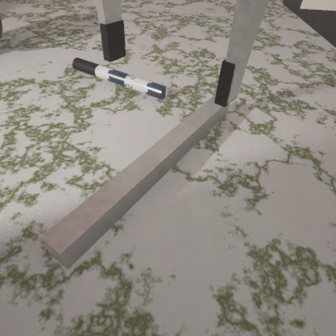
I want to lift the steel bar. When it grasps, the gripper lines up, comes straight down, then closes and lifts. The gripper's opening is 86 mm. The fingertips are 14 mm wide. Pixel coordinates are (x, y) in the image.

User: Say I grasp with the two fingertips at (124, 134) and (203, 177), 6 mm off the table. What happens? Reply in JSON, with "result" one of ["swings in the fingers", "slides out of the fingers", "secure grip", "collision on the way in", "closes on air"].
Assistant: {"result": "secure grip"}
